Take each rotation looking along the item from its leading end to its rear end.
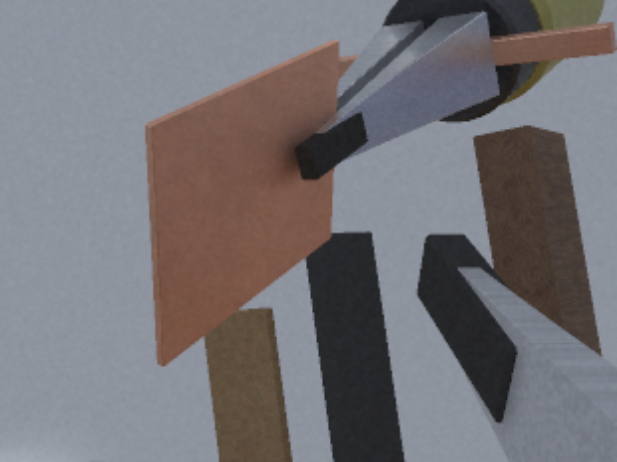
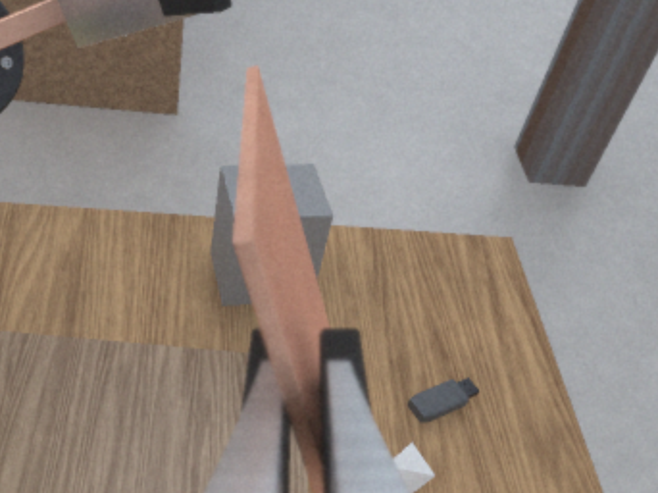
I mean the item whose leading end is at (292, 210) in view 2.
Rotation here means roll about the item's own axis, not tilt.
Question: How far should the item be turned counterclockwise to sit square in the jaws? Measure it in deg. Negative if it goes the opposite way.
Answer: 14
